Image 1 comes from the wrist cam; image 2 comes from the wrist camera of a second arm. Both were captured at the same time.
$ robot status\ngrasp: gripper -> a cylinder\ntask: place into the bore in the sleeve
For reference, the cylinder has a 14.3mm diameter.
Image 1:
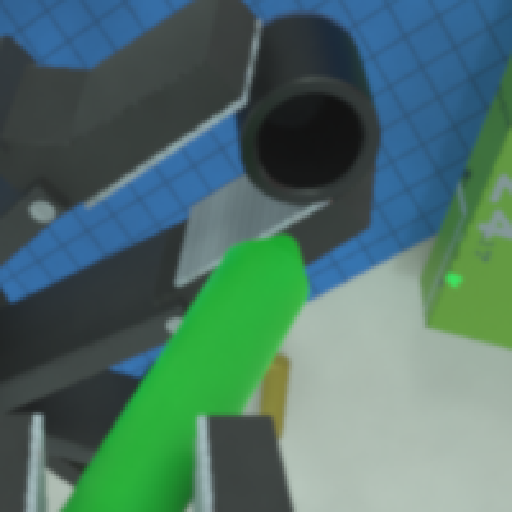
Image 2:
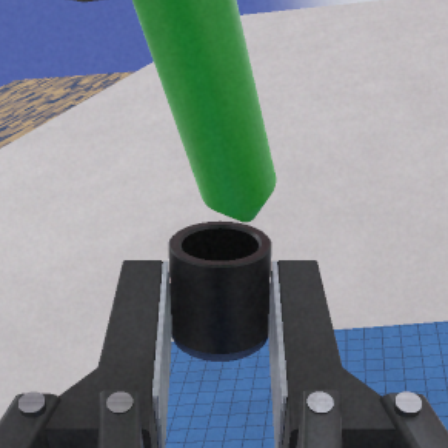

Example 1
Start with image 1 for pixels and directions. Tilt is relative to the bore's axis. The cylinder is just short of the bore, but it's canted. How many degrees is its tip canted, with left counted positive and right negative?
-27°
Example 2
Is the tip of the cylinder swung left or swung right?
It's swung right.
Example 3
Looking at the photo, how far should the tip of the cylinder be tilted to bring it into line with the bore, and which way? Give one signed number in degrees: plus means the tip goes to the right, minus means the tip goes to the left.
-27°
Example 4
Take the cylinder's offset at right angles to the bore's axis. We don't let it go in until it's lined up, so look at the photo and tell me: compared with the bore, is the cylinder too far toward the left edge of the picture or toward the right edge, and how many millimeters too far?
Toward the left edge, 6.3 mm
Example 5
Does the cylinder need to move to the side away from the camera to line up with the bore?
No
